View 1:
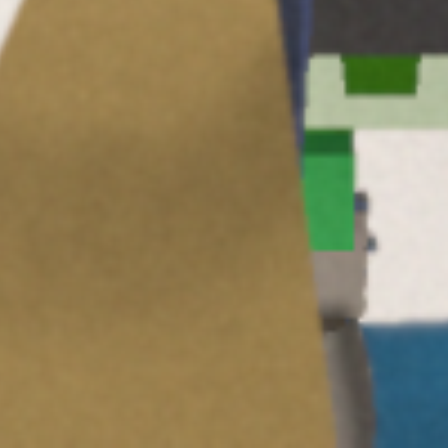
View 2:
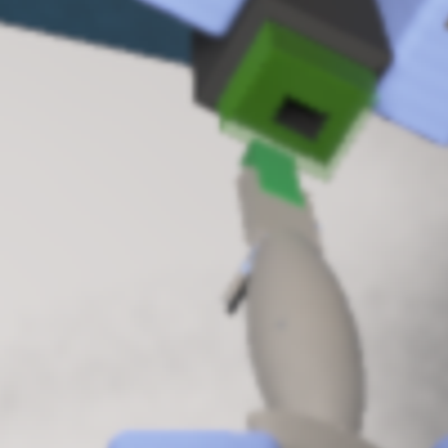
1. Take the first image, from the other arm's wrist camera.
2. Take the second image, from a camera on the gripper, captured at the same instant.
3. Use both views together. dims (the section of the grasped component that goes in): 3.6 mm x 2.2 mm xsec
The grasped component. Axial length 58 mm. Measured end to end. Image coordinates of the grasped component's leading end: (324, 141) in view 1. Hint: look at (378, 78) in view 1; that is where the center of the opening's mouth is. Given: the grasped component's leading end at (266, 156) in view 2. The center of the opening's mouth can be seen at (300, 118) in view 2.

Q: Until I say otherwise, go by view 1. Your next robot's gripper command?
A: Tilt the grasped component's rear end 2° left, pivoting on its tip. Move the grasped component 3.0 mm right and 1.2 mm toward the camera. Then slide it straight in.
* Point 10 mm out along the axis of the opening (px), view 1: (368, 201)
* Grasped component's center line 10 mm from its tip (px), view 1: (322, 257)
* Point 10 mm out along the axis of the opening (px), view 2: (310, 173)
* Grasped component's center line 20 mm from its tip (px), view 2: (293, 291)
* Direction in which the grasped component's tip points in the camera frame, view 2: [-0.01, -0.41, 0.91]
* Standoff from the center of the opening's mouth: 6.7 mm
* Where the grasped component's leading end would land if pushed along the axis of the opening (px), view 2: (261, 120)
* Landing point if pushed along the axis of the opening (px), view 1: (330, 58)
